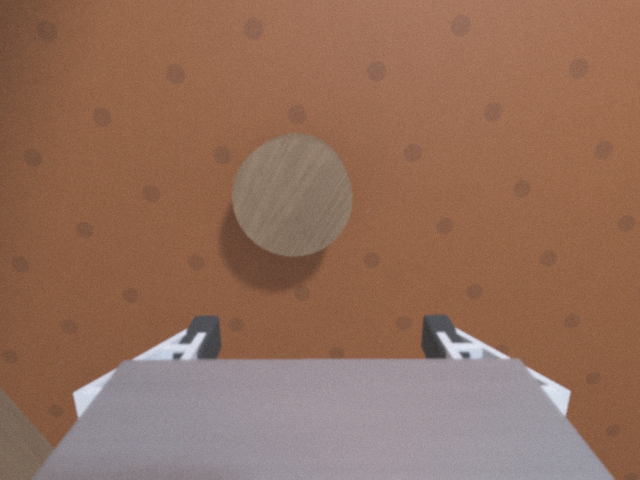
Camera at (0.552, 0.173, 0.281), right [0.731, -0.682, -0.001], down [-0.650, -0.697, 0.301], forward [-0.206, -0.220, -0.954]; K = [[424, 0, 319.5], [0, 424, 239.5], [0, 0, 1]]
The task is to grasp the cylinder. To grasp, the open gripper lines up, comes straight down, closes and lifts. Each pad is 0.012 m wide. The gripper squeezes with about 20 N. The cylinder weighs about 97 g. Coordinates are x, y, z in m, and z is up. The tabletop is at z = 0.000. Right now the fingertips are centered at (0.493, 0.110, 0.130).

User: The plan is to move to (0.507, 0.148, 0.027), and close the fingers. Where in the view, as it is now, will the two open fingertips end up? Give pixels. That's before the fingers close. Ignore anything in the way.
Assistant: (227, 191) and (360, 190)

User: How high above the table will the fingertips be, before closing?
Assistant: 0.027 m

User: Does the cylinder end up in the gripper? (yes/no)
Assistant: yes

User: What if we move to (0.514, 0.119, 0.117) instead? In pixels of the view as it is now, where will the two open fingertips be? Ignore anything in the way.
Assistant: (244, 271) and (438, 270)

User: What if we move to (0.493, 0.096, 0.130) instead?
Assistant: (244, 354) and (442, 353)

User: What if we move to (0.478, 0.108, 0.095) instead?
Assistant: (218, 316) and (383, 315)

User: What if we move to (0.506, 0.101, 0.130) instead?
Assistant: (256, 327) and (458, 326)

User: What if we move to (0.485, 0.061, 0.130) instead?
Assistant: (290, 417) and (477, 416)

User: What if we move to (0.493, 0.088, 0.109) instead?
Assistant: (265, 340) and (441, 339)
